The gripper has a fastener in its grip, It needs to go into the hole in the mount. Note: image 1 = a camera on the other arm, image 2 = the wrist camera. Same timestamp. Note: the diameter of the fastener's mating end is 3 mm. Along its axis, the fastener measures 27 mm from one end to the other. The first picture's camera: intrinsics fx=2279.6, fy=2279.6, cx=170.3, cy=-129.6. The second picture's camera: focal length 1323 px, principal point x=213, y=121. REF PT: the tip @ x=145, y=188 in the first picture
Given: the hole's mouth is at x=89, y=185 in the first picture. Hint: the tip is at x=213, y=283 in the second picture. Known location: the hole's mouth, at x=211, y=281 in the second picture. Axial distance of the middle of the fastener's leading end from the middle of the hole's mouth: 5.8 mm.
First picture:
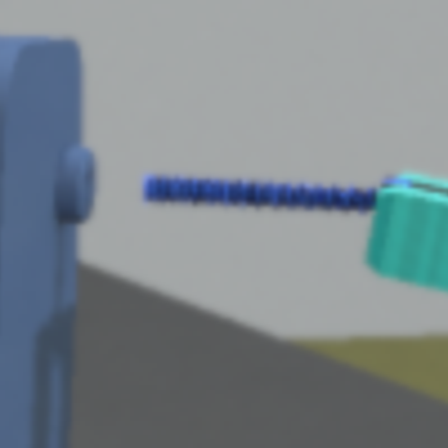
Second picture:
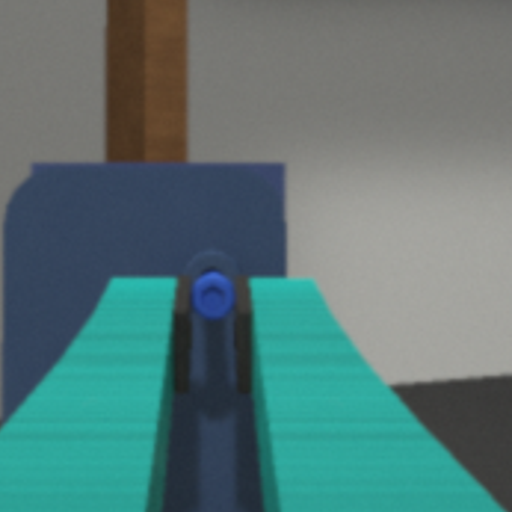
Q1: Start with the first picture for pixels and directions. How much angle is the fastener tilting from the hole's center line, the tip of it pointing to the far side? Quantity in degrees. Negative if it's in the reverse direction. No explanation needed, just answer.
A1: 0
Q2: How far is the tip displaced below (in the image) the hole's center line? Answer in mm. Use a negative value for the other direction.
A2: 0.0
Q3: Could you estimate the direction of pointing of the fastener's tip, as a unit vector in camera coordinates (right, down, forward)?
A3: [-0.99, -0.03, 0.15]
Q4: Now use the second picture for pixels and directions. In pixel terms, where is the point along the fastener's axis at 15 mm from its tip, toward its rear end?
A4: x=213, y=290
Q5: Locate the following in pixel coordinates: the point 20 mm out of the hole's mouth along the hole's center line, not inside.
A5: x=211, y=290
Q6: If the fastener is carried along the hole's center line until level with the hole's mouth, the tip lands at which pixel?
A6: x=213, y=281
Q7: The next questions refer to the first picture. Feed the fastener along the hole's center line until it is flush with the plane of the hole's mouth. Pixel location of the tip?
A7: x=89, y=185
